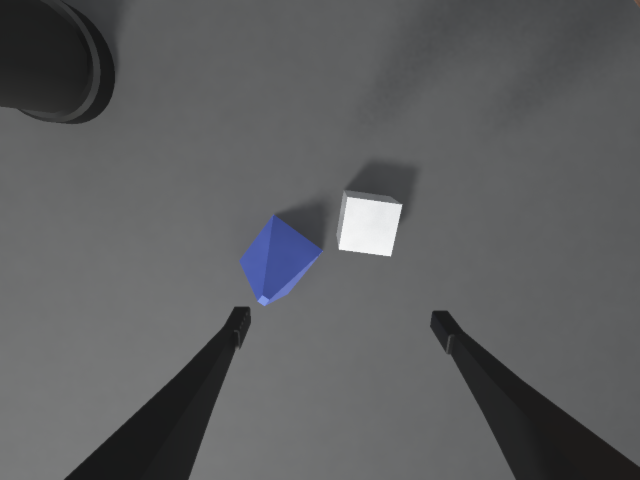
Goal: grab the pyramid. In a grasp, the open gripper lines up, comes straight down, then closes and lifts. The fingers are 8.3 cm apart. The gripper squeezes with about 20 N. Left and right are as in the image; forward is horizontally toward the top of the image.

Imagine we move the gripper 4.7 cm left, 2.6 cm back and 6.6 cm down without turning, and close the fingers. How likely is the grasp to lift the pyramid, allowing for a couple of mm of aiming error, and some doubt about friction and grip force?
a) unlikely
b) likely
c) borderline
c

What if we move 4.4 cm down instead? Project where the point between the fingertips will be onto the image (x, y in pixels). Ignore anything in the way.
(336, 277)

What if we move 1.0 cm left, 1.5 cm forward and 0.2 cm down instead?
(319, 284)
